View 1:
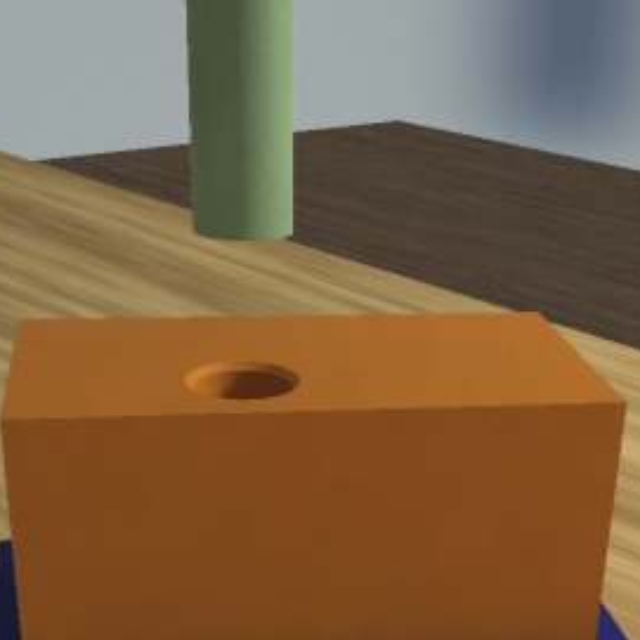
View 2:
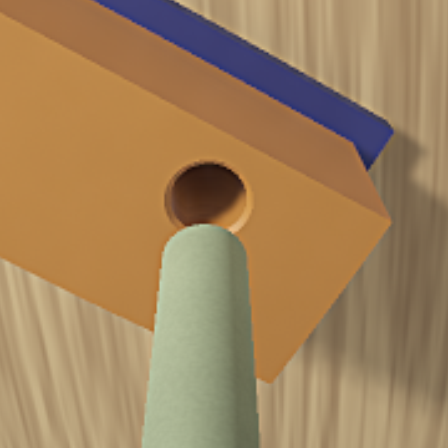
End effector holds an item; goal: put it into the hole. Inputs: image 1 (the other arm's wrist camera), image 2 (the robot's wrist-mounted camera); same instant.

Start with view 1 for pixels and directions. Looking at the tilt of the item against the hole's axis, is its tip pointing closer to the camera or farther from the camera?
closer
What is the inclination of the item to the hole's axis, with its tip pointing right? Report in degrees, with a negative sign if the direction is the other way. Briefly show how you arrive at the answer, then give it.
Tip at (243, 230)
20 mm back along its center line: (241, 88)
If it were straight, that would be at (242, 89)
The difference has a component of 0.8 px left
At about 7.08 px/mm, that's 0.8 / 7.08 = 0.1 mm
Its rear end leans asin(0.1 / 20) = 0° that way
Answer: 0
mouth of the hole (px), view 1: (243, 379)
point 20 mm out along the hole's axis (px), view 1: (242, 252)
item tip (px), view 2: (204, 261)
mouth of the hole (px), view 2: (208, 201)
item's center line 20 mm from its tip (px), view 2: (203, 329)
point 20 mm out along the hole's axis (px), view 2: (209, 249)
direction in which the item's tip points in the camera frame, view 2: [0.02, -0.36, 0.93]
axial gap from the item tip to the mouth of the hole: 22.8 mm
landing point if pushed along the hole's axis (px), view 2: (204, 205)
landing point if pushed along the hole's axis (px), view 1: (244, 377)
